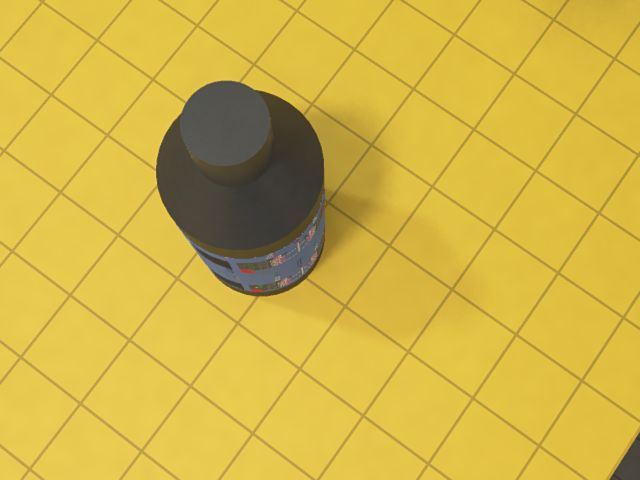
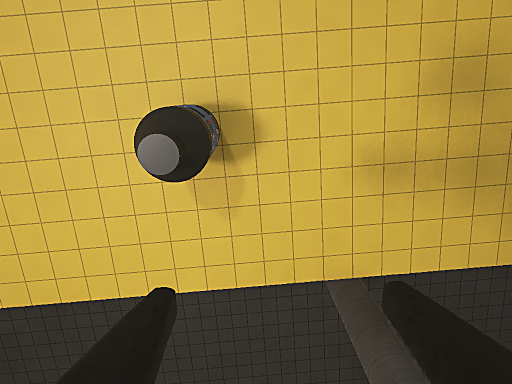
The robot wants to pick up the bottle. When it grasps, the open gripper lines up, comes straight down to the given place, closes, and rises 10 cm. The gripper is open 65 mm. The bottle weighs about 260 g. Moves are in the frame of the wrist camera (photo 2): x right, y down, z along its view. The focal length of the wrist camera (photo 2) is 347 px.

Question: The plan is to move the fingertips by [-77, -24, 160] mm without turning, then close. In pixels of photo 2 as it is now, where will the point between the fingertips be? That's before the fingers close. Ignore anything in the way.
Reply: [166, 205]

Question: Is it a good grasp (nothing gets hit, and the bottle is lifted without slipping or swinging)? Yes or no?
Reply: No

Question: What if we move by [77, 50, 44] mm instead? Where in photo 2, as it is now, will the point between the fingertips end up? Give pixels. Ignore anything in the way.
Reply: [446, 380]

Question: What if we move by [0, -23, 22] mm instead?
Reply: [276, 221]

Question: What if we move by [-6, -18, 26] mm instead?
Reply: [259, 232]

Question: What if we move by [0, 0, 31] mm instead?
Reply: [274, 275]
